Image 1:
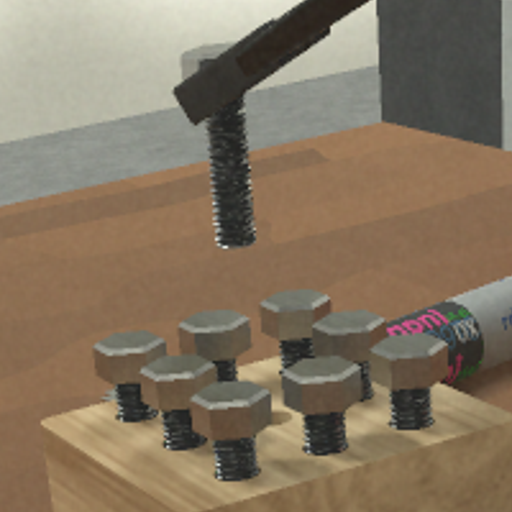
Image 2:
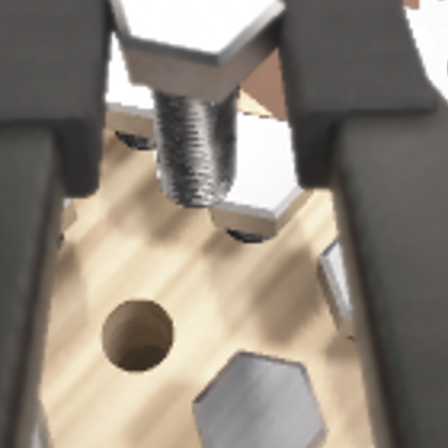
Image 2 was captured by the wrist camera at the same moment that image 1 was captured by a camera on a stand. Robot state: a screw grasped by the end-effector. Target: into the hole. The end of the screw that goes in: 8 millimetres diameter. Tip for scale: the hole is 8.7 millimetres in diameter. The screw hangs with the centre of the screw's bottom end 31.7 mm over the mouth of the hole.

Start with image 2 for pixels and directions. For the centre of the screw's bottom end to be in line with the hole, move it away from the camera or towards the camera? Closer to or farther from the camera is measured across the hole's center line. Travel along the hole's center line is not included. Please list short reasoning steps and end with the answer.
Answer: Image 2: tip at (197,173), hole at (137,335)
Image 1: tip at (236,244), hole at (270,418)
Let g be the gap along the axis, d the offset away from image 2's camera, and s the offset to the right in image 2
s ≈ 8.6 mm
In image 2 it looks 13.4 mm out along the axis: 0.28 g + 0.95 d - 0.1 s = 13.4
In image 1 it looks 33.1 mm out along the axis: 0.94 g + 0.06 d + 0.33 s = 33.1
Solving: g = 31.8 mm, d = 5.6 mm
=> towards
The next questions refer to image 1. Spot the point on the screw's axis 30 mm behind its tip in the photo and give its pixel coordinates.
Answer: (221,79)
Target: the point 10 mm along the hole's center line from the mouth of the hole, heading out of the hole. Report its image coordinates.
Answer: (266,368)
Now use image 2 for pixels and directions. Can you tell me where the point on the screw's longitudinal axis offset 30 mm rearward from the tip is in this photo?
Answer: (193,19)
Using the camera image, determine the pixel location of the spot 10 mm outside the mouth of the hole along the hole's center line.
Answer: (132,309)
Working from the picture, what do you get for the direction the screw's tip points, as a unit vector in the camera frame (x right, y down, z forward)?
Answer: [-0.03, 0.57, 0.82]
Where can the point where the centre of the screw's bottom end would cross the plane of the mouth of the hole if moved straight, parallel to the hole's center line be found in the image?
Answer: (202,277)
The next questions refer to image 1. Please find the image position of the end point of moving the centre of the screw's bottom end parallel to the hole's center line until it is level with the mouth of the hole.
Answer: (249,404)
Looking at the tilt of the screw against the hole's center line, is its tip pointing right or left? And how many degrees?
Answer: 0°
